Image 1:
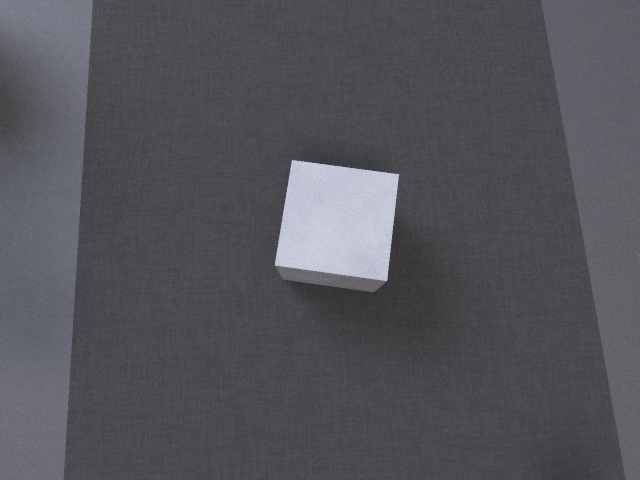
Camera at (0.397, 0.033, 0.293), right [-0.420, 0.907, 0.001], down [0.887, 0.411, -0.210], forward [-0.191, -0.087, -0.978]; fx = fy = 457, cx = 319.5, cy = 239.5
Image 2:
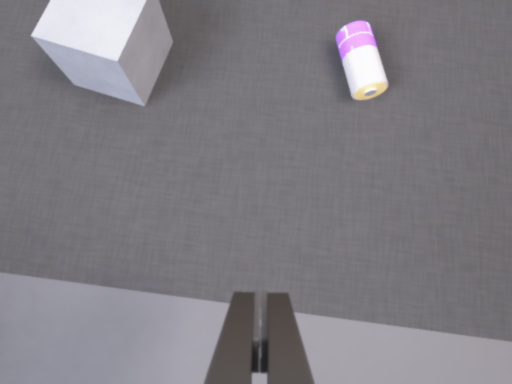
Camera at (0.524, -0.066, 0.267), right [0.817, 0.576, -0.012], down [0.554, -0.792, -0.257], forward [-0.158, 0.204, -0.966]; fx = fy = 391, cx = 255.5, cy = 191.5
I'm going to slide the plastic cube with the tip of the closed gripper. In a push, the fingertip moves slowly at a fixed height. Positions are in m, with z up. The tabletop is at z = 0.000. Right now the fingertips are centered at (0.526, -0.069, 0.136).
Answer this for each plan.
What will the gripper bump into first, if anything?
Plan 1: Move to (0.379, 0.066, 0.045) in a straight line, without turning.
Nothing
